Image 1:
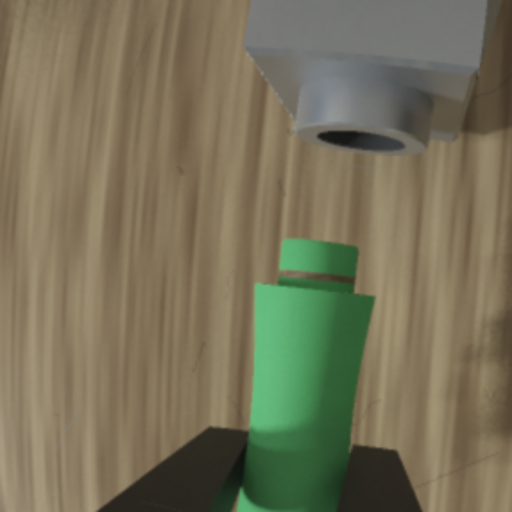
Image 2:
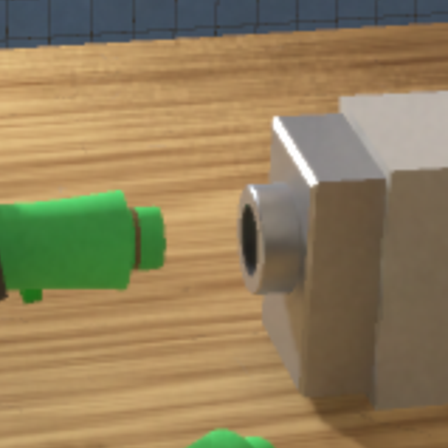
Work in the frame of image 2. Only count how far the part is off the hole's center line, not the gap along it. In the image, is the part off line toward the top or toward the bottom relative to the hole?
Toward the top
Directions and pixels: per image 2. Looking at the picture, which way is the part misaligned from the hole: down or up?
Up
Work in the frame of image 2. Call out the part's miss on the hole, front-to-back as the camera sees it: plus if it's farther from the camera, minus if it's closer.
+4 mm
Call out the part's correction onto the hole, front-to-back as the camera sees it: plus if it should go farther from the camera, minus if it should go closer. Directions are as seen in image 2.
-4 mm
